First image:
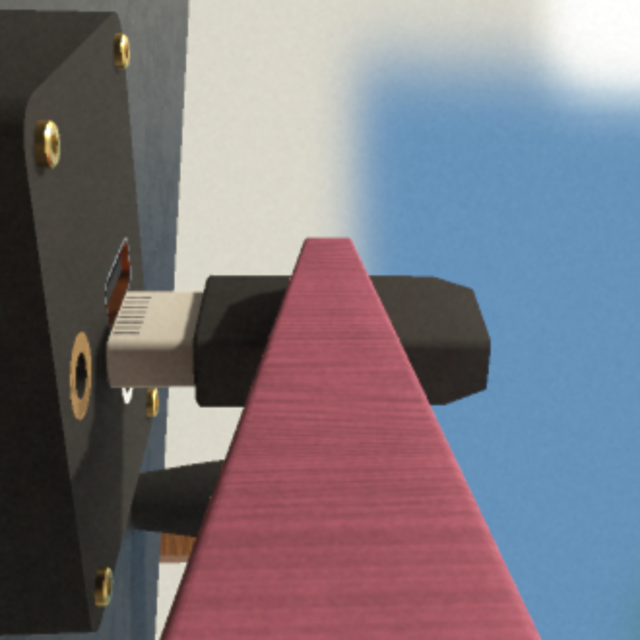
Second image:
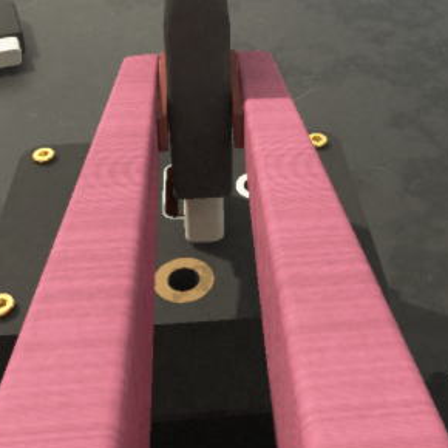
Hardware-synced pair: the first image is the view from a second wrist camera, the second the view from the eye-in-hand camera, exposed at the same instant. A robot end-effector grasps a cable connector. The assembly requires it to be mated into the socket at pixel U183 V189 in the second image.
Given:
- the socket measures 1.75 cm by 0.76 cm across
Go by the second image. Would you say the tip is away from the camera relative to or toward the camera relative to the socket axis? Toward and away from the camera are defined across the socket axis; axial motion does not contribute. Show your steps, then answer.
The second image: tip at (203, 212), socket at (183, 189)
The first image: tip at (118, 337), socket at (118, 282)
Let g be the gap along the axis, d the offset away from the second image's camera, and s the offset to the right in the second image
s ≈ 3.9 mm
In the second image it looks -4.7 mm out along the axis: 0.79 g + 0.61 d - 0.01 s = -4.7
In the first image it looks 0.0 mm out along the axis: 0.98 g + 0.17 d + 0.09 s = 0.0
Solving: g = 1.2 mm, d = -9.3 mm
Final answer: Toward
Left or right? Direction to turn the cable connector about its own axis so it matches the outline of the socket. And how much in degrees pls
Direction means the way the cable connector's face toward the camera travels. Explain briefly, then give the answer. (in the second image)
Across its tip, its midline runs from (185, 213) to (222, 211)
Matched to the socket, that would run from (185, 213) to (222, 211)
So it's rolled about 0°
Final answer: 0 degrees
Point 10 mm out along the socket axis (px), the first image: (187, 282)
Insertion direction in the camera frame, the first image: [-1.00, 0.00, -0.09]
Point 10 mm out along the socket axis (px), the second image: (181, 149)
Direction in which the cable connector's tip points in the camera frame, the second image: [0.01, 0.90, 0.44]
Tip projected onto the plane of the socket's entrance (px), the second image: (204, 217)
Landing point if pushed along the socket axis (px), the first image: (109, 337)
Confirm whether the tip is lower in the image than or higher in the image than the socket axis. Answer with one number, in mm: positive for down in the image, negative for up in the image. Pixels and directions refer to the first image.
7.9
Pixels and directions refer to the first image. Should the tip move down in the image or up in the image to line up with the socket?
Up
